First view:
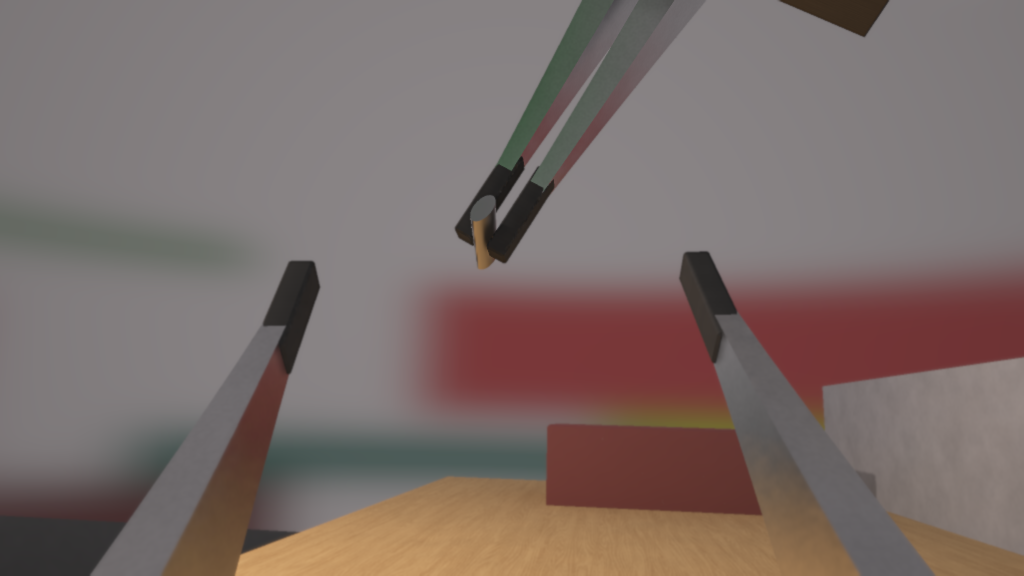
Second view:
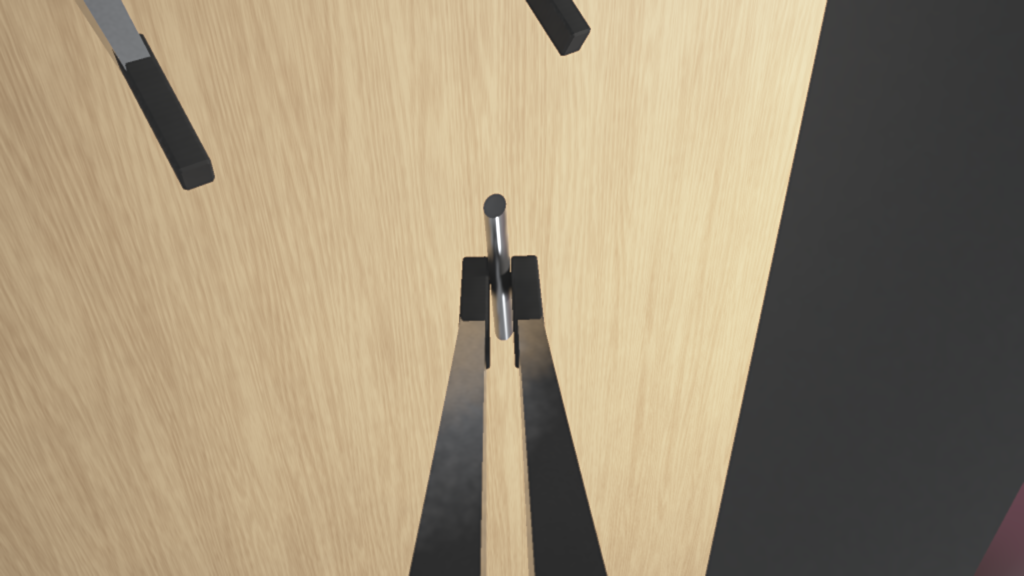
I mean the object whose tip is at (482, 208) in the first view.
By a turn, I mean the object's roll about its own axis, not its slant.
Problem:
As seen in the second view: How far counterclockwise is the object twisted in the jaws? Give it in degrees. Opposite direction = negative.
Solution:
-5
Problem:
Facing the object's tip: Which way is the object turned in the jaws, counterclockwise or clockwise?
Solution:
clockwise
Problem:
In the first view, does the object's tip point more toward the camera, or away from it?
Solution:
toward
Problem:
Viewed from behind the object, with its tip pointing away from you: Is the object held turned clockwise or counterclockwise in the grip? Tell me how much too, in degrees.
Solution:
5° counterclockwise
